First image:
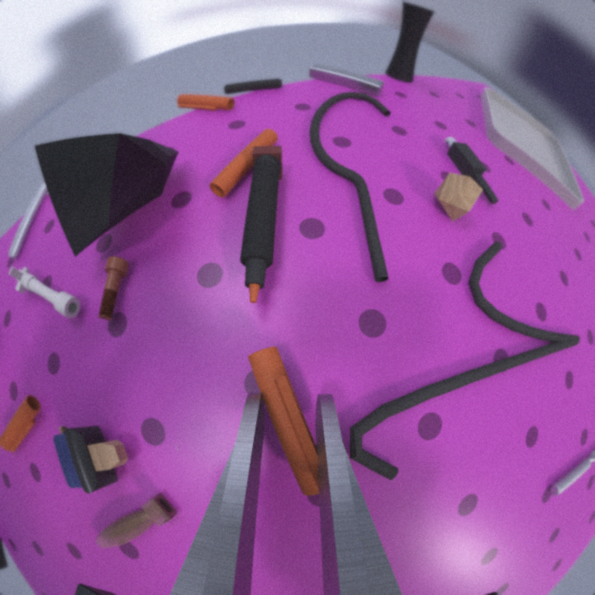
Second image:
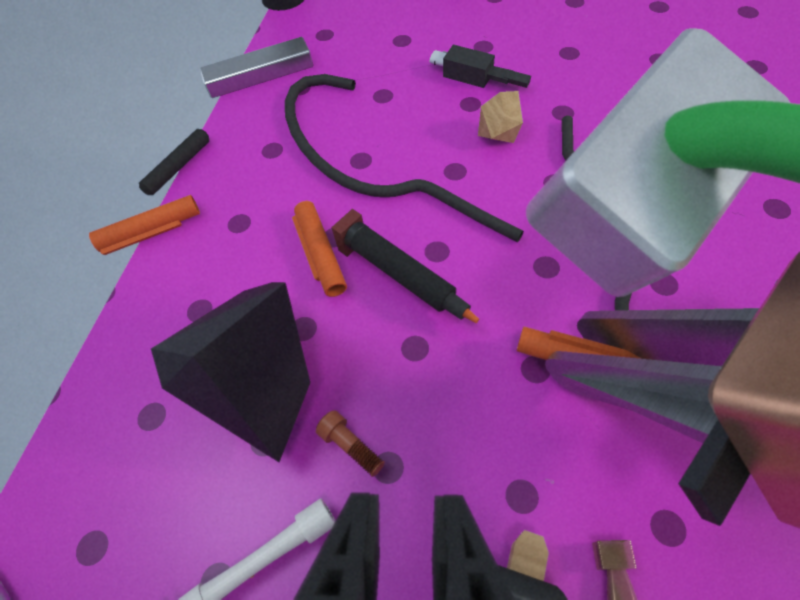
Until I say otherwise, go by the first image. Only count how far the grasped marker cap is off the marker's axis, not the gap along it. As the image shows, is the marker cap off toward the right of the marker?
Yes
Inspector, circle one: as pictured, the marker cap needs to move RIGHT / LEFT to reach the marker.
Left
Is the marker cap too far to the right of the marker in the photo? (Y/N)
Y
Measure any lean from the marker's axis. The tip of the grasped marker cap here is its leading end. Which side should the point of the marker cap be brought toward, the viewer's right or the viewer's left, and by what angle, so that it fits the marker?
The viewer's right, 22°
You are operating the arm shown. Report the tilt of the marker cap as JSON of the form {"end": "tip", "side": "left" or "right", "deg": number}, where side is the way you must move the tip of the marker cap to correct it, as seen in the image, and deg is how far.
{"end": "tip", "side": "right", "deg": 22}
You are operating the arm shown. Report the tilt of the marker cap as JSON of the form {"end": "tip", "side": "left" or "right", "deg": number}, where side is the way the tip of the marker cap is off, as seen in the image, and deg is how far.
{"end": "tip", "side": "left", "deg": 22}
